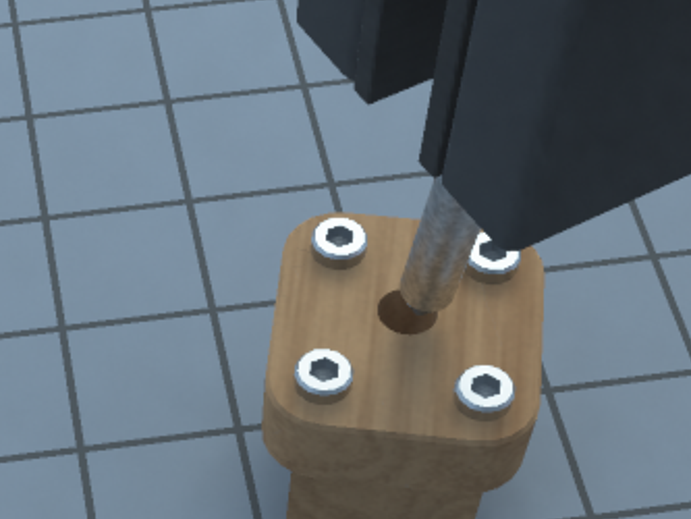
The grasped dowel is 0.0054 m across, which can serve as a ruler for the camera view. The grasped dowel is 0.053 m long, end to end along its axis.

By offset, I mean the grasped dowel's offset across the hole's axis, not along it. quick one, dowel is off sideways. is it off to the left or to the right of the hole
to the right
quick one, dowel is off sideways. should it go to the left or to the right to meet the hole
to the left
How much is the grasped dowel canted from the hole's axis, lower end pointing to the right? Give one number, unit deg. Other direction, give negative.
-6
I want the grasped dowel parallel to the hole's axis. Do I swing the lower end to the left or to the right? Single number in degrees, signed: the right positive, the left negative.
6
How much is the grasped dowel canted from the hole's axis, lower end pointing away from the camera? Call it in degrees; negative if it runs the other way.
5
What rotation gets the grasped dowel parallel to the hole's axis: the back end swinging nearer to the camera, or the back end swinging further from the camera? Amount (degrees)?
Further, 5 deg
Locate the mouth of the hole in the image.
(407, 311)
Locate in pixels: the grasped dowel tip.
(419, 310)
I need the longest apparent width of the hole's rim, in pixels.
61 px
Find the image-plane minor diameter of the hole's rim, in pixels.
46 px
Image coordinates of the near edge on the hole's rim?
(403, 334)
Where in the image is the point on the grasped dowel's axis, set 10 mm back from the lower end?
(444, 240)
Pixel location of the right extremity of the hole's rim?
(437, 316)
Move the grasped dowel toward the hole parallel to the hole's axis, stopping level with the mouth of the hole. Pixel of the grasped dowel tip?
(419, 311)
